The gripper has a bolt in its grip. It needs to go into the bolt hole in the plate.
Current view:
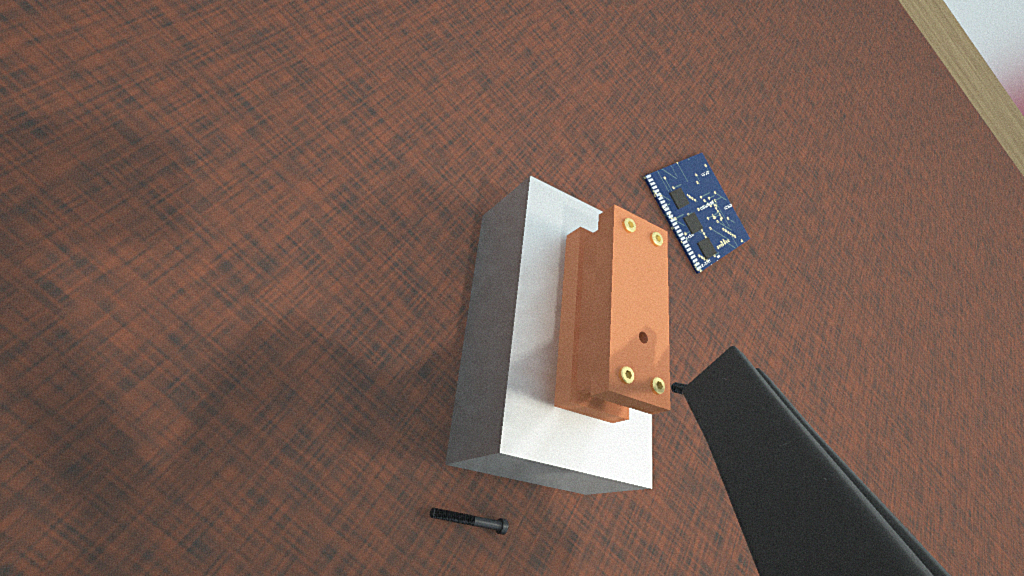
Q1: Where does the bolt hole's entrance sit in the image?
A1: [643, 337]
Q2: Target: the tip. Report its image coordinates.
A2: [675, 387]
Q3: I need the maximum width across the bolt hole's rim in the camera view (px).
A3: 13
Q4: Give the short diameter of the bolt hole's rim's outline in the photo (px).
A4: 8
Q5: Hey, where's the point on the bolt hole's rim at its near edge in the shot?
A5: [639, 338]
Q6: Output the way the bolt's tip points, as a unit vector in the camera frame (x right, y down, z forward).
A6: [-0.39, 0.02, 0.92]
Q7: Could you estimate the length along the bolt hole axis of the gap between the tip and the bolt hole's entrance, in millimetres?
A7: 3.8
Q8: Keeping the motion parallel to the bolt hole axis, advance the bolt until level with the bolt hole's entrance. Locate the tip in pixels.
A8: [664, 390]
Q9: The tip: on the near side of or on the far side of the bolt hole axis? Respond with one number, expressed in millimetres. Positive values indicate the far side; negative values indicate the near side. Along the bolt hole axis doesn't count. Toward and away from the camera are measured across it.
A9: 1.1
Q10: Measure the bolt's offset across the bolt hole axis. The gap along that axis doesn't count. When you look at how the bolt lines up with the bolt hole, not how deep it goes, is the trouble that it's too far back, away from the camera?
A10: Yes
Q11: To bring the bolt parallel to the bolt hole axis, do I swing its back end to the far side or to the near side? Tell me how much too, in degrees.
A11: Hard to tell from this view: somewhere between 3 degrees to the far side and 32 degrees to the far side. I'd look again from closer, or from another side.
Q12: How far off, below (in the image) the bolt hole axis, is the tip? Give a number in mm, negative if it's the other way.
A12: 15.6
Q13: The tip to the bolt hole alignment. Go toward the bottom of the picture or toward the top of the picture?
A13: up
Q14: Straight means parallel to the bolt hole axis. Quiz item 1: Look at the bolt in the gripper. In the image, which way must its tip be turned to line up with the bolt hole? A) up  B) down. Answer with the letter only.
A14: B
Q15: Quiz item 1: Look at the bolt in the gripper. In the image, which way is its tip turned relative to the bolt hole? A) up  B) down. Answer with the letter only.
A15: A
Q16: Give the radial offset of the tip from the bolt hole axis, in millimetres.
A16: 15.6
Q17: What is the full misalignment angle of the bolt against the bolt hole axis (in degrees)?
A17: 22
